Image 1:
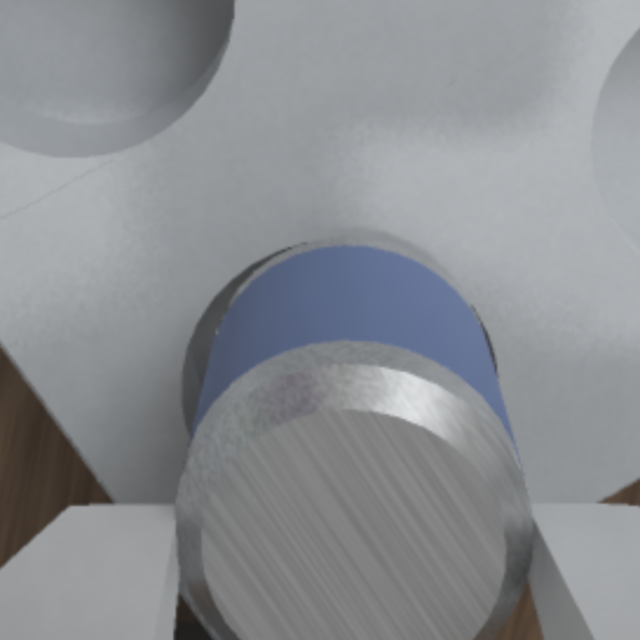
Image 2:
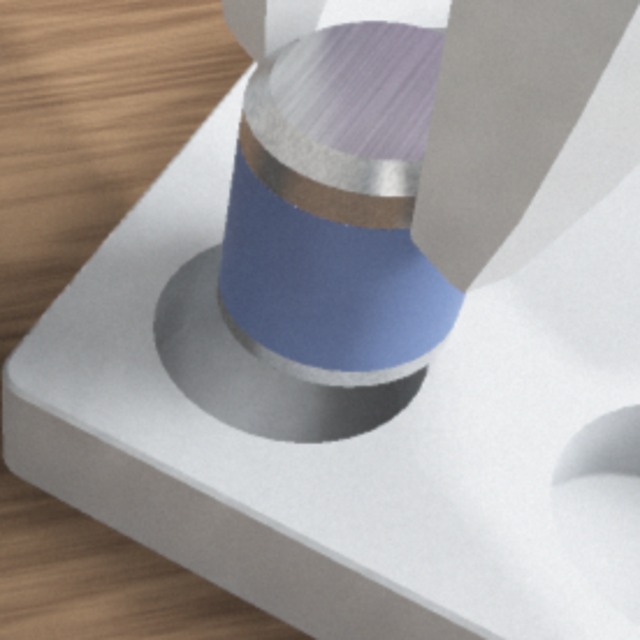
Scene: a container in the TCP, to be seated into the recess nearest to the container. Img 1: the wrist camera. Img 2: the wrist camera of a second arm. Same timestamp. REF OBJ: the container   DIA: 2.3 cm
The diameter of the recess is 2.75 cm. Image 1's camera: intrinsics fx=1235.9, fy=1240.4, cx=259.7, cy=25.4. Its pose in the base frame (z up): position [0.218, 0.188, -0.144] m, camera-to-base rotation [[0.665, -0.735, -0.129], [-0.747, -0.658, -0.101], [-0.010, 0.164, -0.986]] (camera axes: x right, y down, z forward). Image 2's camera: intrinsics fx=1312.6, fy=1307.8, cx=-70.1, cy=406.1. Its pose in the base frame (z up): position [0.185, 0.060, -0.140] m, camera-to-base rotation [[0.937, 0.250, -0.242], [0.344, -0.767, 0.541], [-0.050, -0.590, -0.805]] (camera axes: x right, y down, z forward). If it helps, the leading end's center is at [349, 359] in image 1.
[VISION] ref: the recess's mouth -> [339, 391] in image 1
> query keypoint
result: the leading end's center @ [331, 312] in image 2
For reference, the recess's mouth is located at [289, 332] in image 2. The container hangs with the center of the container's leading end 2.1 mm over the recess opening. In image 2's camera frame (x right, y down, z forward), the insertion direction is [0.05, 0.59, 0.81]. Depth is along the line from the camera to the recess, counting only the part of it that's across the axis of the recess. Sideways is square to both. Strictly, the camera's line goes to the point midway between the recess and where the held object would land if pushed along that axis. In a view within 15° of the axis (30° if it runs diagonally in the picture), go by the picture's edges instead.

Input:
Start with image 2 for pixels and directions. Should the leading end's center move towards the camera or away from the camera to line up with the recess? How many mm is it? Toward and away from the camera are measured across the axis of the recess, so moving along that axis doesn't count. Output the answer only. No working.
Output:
2.1 mm towards
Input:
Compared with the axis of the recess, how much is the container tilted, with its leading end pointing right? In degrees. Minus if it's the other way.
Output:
2
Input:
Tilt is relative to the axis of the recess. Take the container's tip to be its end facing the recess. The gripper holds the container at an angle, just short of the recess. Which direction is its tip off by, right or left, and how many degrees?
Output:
Right, 2 degrees
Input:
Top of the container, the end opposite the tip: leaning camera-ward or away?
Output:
Away
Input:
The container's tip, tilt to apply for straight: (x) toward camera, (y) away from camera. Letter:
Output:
y
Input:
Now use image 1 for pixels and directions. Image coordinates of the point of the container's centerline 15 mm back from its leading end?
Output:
[350, 448]
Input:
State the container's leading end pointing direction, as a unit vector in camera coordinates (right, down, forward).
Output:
[0.07, -0.17, 0.98]
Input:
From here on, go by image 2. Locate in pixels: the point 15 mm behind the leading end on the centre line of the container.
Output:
[357, 200]
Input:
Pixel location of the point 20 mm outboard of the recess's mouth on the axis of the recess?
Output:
[327, 190]
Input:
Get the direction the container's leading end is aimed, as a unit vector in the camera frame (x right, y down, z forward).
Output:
[0.07, 0.63, 0.77]
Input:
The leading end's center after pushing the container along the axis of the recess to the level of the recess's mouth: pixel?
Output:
[327, 325]
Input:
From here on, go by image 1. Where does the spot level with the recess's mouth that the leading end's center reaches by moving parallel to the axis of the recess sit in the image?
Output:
[348, 349]
